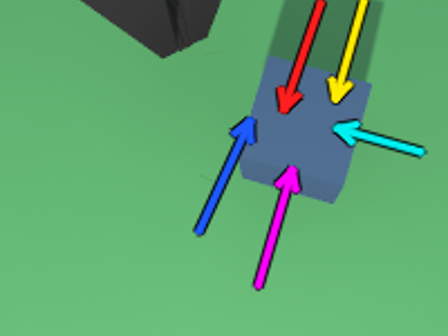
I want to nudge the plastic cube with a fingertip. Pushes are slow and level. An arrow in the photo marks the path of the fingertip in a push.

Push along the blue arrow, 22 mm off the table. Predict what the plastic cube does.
It slides, and turns clockwise by about 40° (seen from above).
